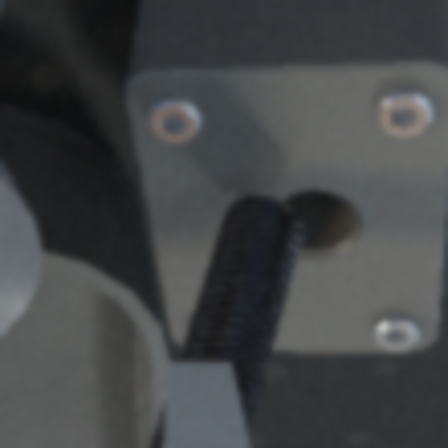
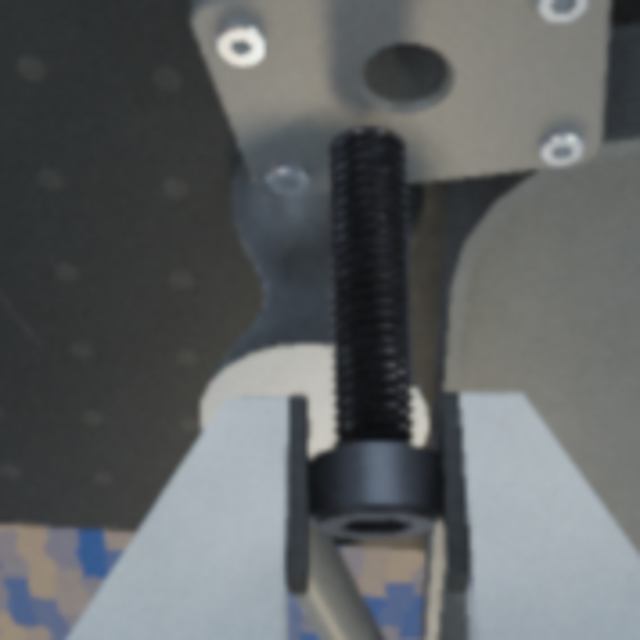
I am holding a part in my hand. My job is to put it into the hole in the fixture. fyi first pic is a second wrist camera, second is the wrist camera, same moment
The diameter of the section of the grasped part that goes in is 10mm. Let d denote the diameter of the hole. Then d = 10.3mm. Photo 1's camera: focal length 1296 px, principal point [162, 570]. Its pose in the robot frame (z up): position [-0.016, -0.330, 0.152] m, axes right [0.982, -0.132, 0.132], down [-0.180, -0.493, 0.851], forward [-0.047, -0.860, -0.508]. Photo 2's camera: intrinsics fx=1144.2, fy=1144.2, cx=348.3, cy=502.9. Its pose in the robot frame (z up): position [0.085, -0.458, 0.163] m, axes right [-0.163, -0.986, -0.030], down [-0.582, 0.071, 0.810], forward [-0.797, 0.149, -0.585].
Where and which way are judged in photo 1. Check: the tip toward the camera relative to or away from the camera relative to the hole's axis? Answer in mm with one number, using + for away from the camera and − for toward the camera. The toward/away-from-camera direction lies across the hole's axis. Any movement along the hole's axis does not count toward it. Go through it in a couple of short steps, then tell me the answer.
Photo 1: tip at [264, 224], hole at [313, 226]
Photo 2: tip at [367, 145], hole at [405, 79]
Let g be the gap along the axis, d the offset away from photo 1's camera, and s the offset to the right in photo 1
s ≈ -5.9 mm
In photo 1 it looks -0.1 mm out along the axis: 0.72 g + 0.7 d + 0.02 s = -0.1
In photo 2 it looks -5.1 mm across the axis (right is positive): 1.0 d + 0.01 s = -5.1
Solving: g = 4.9 mm, d = -5.0 mm
Final answer: -5.0
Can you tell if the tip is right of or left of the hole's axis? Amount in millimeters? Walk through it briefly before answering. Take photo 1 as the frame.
Tip at [264, 224], hole at [313, 226]
Gap along the axis ≈ 4.9 mm
Pushed straight in, it lands at [267, 193]
Its miss has a component of 48.8 px left
Scale that way ≈ 8.3 px/mm
Offset = 48.8 / 8.3 = 5.9 mm
Final answer: Left, 5.9 mm
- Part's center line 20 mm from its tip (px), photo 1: [225, 354]
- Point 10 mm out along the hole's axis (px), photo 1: [309, 289]
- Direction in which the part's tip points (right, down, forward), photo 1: [0.25, -0.85, 0.47]
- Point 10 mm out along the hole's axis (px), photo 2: [408, 145]
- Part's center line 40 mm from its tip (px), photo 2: [374, 450]
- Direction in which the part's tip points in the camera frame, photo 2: [-0.02, -0.97, 0.24]
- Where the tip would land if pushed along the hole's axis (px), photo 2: [367, 114]
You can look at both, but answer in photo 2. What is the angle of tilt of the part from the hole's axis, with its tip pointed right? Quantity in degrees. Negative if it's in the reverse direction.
0
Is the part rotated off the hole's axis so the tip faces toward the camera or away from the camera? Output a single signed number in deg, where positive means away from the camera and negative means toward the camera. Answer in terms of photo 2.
-8
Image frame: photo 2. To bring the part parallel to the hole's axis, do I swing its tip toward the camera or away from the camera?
Away
